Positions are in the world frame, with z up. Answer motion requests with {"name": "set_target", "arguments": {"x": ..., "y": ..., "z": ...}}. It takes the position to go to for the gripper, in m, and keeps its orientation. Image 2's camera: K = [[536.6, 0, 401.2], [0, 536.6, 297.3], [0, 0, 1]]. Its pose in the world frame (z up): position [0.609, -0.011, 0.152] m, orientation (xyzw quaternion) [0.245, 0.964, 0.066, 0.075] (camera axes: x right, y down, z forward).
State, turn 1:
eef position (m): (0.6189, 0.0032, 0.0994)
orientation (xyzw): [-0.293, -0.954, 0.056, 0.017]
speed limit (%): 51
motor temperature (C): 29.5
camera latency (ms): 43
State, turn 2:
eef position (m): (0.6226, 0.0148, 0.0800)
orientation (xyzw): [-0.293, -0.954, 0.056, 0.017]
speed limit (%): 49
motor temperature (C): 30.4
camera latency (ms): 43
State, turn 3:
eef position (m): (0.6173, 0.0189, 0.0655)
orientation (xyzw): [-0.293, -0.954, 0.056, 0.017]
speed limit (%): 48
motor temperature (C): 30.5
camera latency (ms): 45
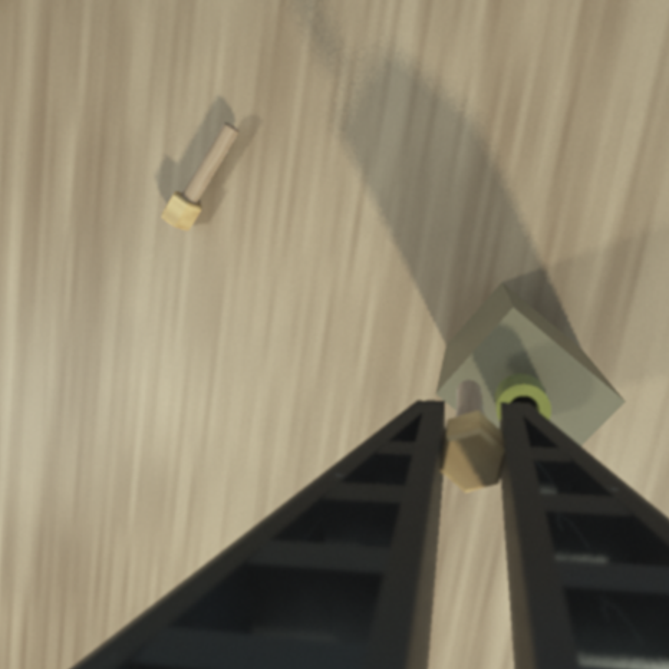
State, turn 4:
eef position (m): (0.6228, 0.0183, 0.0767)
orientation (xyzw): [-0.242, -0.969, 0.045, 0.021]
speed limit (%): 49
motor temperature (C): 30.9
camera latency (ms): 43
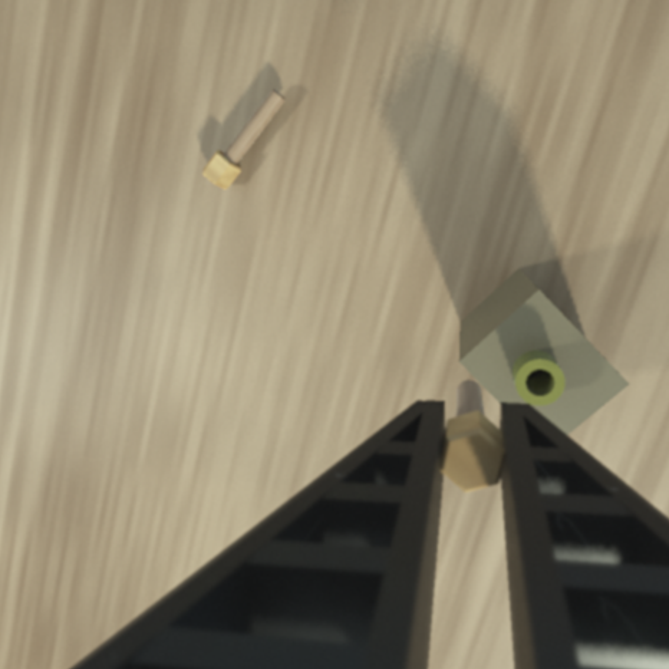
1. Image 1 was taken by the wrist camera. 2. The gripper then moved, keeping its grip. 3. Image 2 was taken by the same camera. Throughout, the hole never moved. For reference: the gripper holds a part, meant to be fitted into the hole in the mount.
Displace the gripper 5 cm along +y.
{"name": "set_target", "arguments": {"x": 0.6228, "y": 0.0683, "z": 0.0767}}

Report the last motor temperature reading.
30.9 C

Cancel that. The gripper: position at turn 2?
(0.6226, 0.0148, 0.0800)

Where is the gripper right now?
(0.6228, 0.0183, 0.0767)
